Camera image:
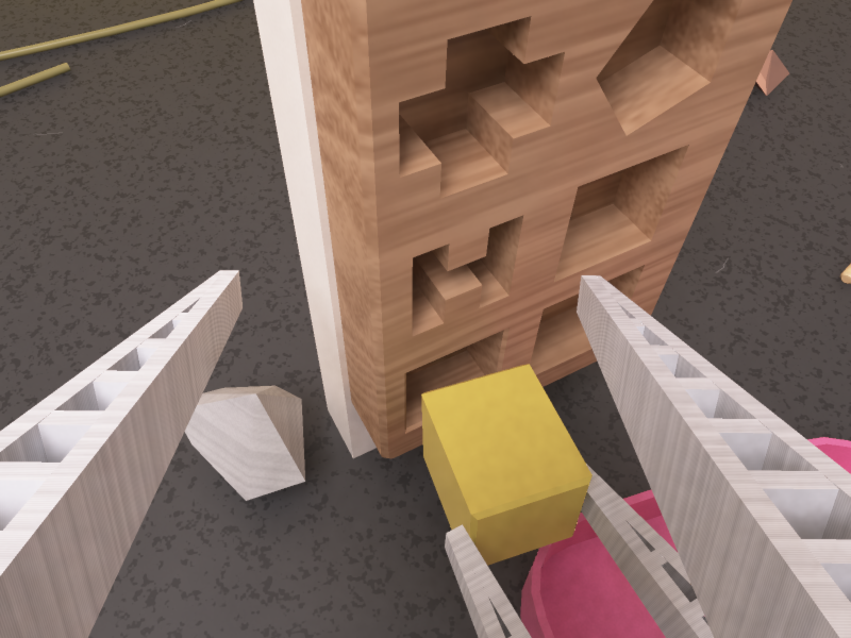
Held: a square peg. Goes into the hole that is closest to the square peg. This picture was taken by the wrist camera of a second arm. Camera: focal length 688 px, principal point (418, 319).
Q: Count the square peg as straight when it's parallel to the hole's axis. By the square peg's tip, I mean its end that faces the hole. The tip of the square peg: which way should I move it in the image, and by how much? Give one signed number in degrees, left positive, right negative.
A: 8°
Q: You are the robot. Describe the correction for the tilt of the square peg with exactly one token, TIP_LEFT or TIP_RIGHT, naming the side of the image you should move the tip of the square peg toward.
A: TIP_LEFT
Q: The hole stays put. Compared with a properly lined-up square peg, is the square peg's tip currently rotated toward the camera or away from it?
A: The tip is rotated 8° away from the camera.
